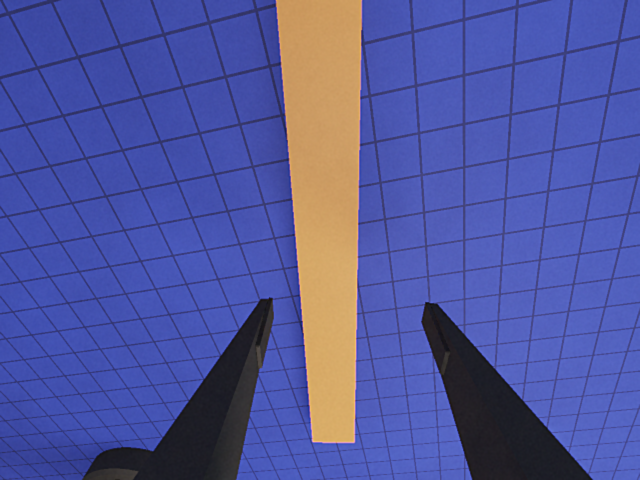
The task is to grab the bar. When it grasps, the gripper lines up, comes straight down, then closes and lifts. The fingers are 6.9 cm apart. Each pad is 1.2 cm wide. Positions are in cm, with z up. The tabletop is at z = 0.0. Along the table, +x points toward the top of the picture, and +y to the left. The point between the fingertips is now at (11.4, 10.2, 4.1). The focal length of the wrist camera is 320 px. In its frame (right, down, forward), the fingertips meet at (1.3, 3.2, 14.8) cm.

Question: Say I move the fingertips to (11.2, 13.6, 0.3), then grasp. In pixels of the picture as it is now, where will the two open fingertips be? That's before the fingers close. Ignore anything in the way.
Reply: (226, 265) and (346, 268)

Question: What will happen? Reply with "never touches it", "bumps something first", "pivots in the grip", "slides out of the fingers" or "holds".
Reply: bumps something first

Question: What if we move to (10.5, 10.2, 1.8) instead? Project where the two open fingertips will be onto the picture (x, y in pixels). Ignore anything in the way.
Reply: (282, 292) and (410, 296)

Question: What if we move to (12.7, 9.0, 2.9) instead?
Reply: (300, 269) and (446, 273)

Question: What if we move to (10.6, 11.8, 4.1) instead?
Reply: (241, 318) and (386, 323)
